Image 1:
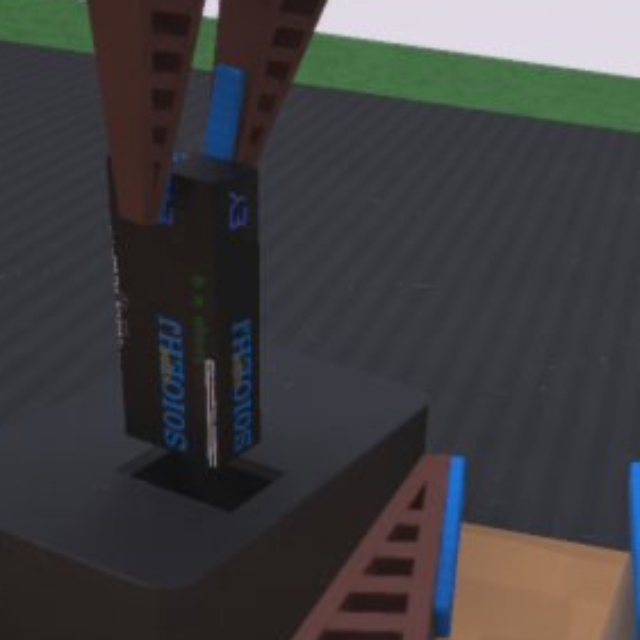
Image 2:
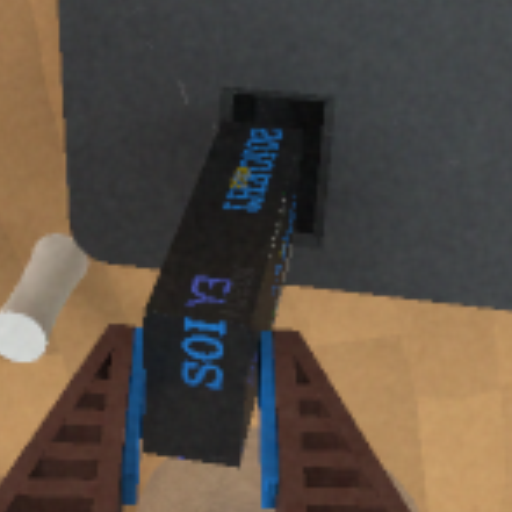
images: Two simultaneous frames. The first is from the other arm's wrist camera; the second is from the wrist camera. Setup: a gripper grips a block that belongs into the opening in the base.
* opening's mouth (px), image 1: (201, 471)
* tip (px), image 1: (193, 438)
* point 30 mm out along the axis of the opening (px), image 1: (197, 342)
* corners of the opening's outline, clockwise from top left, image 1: (126, 469), (176, 439), (275, 473), (229, 506)
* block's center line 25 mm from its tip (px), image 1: (189, 328)
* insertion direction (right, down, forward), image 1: [-0.11, 0.86, 0.50]
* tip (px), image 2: (257, 188)
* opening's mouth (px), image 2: (272, 170)
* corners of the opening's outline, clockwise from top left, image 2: (231, 97), (324, 106), (312, 239), (226, 229)
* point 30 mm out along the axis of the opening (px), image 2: (247, 255)
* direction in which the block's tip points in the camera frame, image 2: [0.19, -0.57, 0.80]
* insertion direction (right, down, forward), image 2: [0.19, -0.57, 0.80]
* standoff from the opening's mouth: 8.5 mm
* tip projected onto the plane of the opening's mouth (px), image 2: (264, 166)
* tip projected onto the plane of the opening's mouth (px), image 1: (194, 473)
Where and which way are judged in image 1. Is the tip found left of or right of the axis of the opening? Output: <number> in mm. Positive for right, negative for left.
-1.4
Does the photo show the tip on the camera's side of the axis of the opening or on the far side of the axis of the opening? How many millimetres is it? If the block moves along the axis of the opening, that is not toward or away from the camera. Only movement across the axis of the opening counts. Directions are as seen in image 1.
camera's side, 0.8 mm
